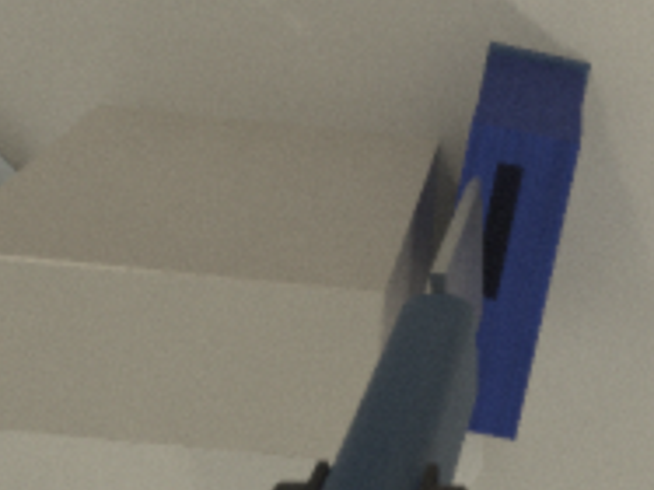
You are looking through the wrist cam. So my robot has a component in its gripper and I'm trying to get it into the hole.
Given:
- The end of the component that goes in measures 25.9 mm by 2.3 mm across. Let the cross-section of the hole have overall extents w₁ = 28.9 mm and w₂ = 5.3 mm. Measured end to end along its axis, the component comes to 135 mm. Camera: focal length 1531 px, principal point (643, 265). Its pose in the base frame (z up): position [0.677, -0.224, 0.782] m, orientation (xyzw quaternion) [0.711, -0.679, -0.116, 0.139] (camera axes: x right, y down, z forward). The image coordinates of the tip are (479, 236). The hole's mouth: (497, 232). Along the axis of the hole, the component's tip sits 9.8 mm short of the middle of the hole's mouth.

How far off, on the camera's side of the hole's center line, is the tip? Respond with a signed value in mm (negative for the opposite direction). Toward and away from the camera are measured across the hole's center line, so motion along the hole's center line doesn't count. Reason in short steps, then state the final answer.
Tip at (479, 236), hole at (497, 232)
Gap along the axis ≈ 9.8 mm
Pushed straight in, it lands at (483, 220)
Its miss has a component of 9.3 px nearer to the camera
Scale that way ≈ 4.74 px/mm
Offset = 9.3 / 4.74 = 2.0 mm
Answer: 2.0

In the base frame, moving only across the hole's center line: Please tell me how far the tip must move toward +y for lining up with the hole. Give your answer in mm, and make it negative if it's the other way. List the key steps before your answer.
Move to the right ≈ 3.2 mm, along [-0.18, -0.98, 0.00]
Move further from the camera ≈ 2.0 mm, along [-0.98, 0.18, 0.00]
y: 3.2 × -0.98 + 2.0 × 0.18 = -2.8 mm
Answer: -2.8

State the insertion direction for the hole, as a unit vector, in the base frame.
[0.00, 0.00, -1.00]

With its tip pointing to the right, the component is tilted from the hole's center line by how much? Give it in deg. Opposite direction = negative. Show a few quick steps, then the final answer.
Tip at (479, 236)
50 mm back along its center line: (444, 337)
If it were straight, that would be at (455, 341)
The difference has a component of 12.0 px to the left
At about 6.22 px/mm, that's 12.0 / 6.22 = 1.9 mm
Its back end leans asin(1.9 / 50) = 2° that way, so its tip points to the right
Answer: 2

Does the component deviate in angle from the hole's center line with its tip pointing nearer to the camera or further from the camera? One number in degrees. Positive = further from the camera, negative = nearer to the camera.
0

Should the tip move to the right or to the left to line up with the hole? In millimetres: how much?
right, 3.2 mm

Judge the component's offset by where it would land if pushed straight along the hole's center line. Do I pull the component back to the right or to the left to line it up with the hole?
right

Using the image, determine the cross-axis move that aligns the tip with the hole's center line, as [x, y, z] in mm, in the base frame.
[-2.5, -2.8, 0.0]

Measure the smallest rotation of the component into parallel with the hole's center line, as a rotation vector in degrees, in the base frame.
[2, -1, 0]

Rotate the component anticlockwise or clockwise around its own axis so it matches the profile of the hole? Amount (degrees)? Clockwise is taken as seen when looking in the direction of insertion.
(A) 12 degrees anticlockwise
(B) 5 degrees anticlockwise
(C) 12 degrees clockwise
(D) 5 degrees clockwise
C

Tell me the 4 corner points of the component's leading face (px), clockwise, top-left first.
(475, 176), (481, 176), (483, 295), (477, 295)

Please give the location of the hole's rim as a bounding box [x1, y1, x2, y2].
[470, 161, 524, 300]

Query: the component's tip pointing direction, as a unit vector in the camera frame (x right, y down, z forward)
[0.01, -0.34, 0.94]

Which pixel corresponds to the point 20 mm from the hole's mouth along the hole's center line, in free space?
(489, 268)

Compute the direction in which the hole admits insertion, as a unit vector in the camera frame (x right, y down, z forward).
[-0.02, -0.35, 0.93]
